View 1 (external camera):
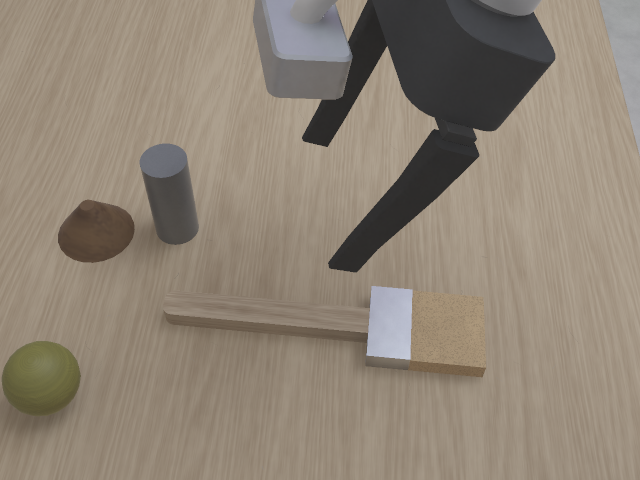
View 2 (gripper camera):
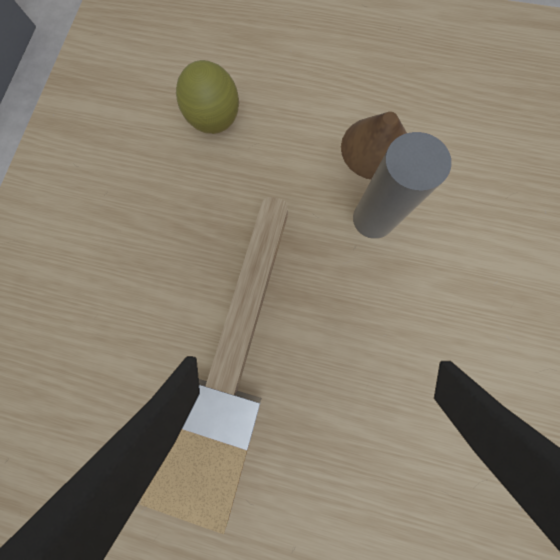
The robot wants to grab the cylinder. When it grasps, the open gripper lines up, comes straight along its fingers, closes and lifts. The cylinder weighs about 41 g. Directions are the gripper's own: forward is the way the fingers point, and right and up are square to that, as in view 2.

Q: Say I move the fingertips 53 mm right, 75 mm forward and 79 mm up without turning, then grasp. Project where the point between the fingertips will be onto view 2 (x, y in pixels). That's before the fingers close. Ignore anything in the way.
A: [398, 184]

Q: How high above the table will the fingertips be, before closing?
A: 33 mm

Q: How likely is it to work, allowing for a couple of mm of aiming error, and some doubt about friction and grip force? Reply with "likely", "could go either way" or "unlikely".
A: likely
